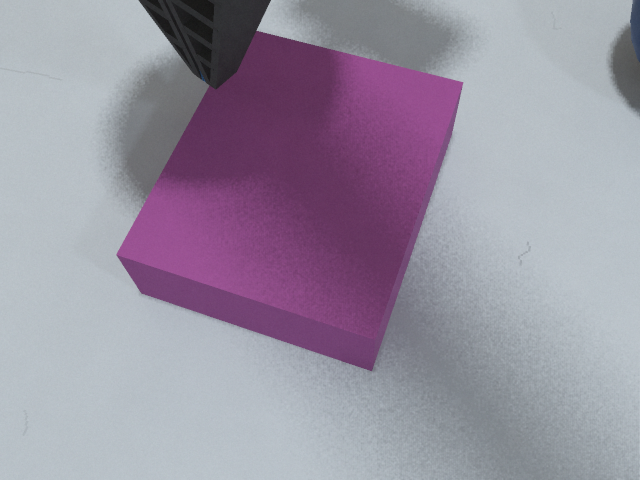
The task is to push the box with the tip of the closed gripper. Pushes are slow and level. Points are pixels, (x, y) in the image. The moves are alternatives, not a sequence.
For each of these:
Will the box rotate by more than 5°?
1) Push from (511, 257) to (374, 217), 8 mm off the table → No
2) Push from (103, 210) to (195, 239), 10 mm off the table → Yes
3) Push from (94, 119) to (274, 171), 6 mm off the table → Yes
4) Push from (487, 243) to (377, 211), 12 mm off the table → No
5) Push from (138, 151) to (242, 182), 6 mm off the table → No
